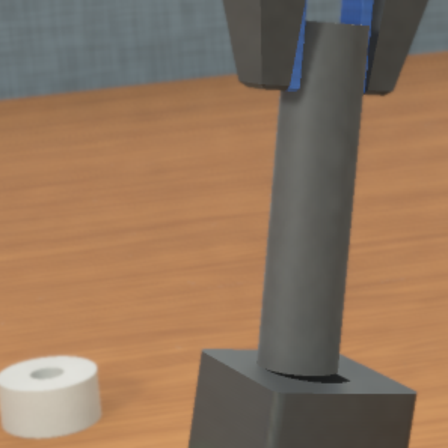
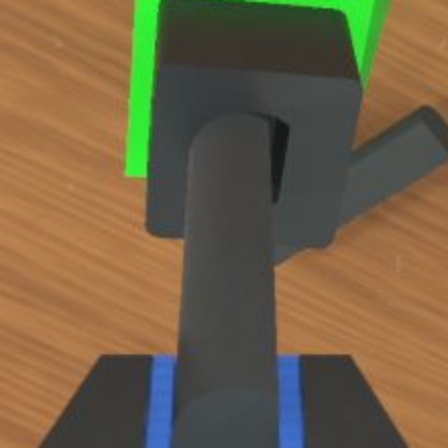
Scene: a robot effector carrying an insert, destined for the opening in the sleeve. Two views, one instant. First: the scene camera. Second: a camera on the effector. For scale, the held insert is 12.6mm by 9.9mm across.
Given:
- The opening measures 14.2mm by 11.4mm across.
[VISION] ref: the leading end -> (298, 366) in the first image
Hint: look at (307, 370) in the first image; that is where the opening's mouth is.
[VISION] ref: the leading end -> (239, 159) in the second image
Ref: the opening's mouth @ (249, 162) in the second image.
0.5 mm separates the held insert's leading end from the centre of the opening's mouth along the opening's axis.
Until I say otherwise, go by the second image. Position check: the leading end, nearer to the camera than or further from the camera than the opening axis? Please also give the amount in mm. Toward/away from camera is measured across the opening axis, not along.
0.9 mm nearer
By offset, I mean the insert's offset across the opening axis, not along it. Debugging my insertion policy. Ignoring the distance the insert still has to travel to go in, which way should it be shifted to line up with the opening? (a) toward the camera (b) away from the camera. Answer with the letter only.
b
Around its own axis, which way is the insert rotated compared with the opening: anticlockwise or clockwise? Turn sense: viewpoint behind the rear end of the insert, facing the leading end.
Anticlockwise
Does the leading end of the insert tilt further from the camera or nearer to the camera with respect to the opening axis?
Further
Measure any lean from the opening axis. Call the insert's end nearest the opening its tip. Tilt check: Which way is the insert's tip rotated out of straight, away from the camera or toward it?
The tip is rotated 3° away from the camera.
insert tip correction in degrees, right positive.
-2
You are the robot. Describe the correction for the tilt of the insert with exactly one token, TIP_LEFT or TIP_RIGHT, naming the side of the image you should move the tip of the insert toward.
TIP_LEFT
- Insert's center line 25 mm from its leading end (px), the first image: (312, 203)
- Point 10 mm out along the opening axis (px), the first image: (317, 306)
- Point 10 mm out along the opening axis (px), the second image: (253, 207)
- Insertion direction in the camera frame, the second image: [-0.04, -0.68, 0.73]
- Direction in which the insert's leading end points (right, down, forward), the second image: [0.00, -0.65, 0.76]
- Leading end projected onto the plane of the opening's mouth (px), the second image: (239, 157)
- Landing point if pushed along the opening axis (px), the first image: (297, 369)
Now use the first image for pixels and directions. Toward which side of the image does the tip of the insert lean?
Right
